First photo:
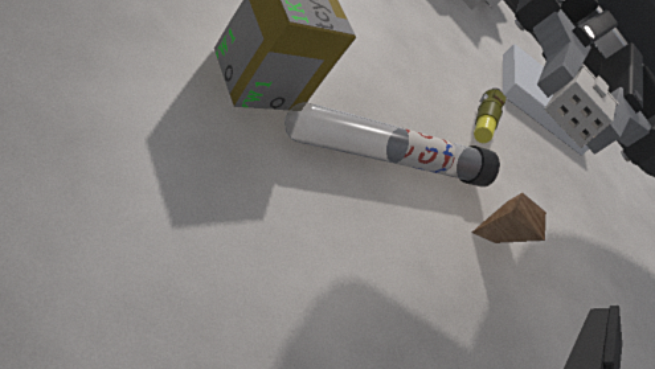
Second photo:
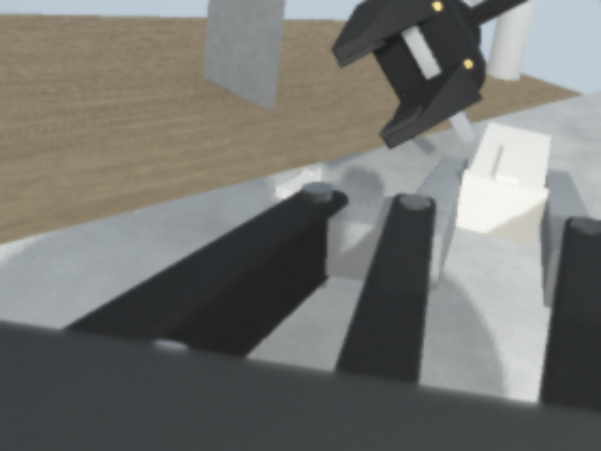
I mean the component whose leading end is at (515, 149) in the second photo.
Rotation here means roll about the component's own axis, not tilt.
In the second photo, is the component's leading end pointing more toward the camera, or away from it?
Away

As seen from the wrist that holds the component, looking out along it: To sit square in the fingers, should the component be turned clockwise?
No

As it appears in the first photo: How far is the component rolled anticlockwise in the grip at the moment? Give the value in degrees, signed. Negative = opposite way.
5
